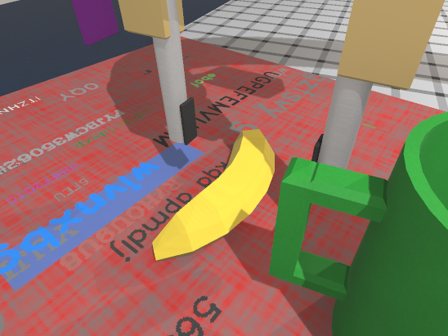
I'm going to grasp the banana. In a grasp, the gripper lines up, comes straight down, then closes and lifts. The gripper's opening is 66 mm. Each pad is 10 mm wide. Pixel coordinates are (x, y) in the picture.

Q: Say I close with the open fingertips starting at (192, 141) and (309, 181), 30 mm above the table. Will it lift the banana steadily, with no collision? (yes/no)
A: no
